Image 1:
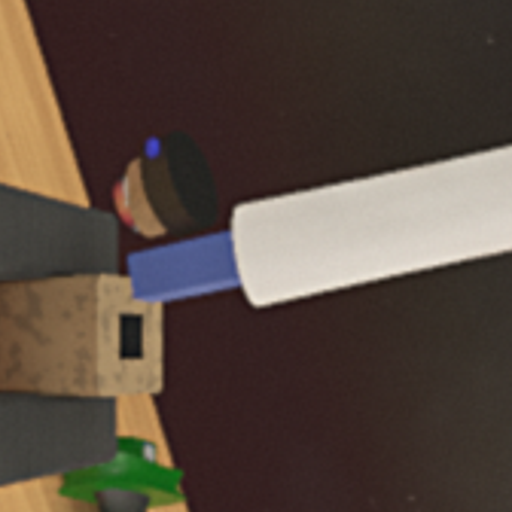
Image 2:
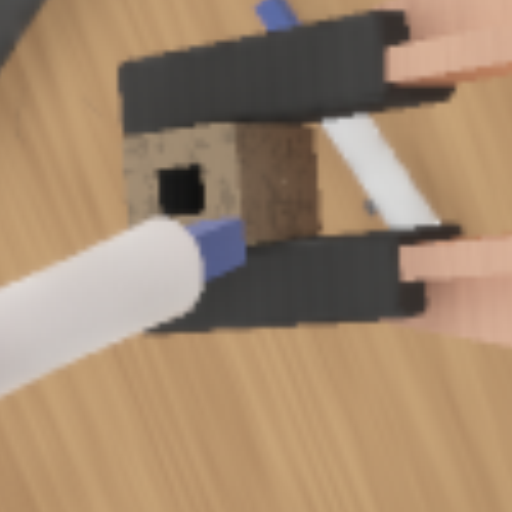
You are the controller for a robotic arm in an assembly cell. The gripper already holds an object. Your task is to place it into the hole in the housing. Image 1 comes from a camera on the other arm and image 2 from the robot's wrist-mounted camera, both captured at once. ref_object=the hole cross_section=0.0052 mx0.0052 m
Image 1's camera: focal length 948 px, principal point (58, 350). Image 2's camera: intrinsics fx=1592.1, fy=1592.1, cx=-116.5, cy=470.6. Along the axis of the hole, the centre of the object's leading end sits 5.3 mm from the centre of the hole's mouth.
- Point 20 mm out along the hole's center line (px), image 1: (303, 334)

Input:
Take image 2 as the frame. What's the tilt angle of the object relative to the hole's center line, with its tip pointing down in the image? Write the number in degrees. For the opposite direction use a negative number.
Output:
-10
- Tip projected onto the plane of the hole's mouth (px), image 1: (96, 282)

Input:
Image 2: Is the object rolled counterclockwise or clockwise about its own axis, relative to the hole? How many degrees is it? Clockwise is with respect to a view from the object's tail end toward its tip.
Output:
Can't tell exactly from this view: probably between 26° clockwise and 5° counterclockwise. I'd look again from closer, or from another side.

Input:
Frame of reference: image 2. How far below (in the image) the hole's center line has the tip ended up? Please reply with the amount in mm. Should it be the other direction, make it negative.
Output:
5.4
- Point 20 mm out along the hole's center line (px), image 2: (95, 195)
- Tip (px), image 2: (225, 240)
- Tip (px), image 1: (139, 279)

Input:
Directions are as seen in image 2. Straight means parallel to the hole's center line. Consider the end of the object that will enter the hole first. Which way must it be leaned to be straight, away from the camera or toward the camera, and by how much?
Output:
Away from the camera, 7°

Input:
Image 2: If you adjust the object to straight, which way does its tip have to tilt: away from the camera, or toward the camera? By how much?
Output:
Away from the camera, 7 degrees
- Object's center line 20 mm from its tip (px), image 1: (336, 236)

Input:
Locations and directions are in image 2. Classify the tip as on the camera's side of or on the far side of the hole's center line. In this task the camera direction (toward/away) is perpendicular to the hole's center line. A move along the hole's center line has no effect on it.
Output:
Camera's side

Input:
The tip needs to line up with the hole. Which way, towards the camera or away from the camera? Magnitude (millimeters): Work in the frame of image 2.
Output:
6.8 mm away
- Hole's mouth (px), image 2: (181, 191)
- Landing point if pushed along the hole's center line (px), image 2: (245, 238)
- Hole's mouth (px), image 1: (131, 336)

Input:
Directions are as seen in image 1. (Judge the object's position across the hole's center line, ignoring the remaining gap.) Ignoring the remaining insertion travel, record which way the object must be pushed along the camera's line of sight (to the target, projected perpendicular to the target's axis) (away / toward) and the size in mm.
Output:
Away, 6.4 mm
